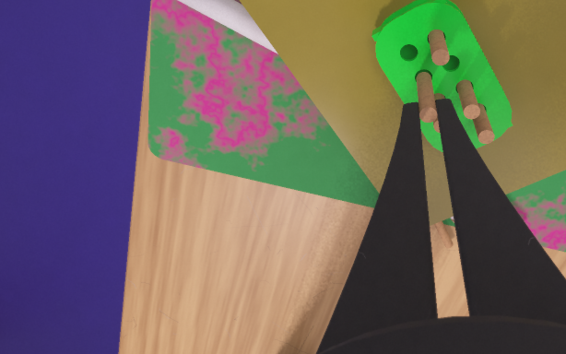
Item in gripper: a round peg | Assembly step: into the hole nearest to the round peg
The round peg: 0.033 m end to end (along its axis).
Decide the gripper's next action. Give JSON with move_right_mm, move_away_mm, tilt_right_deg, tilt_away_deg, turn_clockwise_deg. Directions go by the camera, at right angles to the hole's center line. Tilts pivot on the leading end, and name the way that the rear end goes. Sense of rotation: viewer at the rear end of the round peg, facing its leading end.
{"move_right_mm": 0.0, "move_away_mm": 0.0, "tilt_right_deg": 0, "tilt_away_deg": 0, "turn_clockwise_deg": 0}
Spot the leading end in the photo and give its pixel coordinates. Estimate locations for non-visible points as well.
(423, 78)
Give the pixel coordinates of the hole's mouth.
(423, 77)
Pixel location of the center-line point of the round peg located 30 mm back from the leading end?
(427, 111)
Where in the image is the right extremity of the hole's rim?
(432, 76)
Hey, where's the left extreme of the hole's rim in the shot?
(414, 78)
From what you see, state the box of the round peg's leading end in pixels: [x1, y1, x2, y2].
[416, 72, 431, 85]
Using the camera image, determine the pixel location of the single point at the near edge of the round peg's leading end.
(423, 72)
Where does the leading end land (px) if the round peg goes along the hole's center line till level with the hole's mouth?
(423, 77)
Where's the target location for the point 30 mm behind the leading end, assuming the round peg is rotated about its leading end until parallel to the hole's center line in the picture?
(427, 110)
